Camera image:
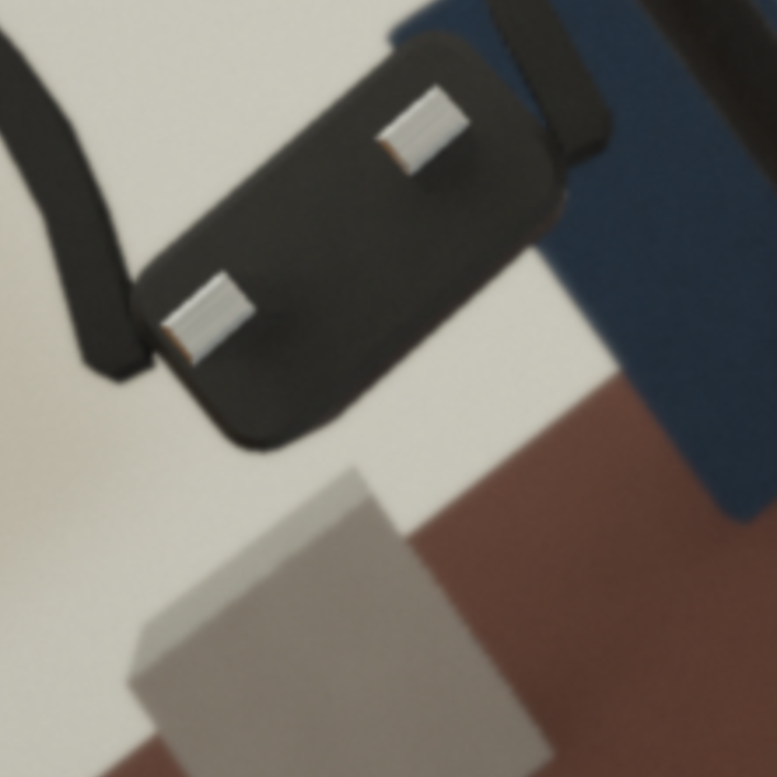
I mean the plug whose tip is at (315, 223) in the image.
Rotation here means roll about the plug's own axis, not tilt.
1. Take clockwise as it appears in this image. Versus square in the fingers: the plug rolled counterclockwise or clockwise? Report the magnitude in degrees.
15.8 deg counterclockwise
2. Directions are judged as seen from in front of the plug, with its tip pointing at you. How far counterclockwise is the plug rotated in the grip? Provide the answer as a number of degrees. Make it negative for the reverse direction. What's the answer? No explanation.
15.8
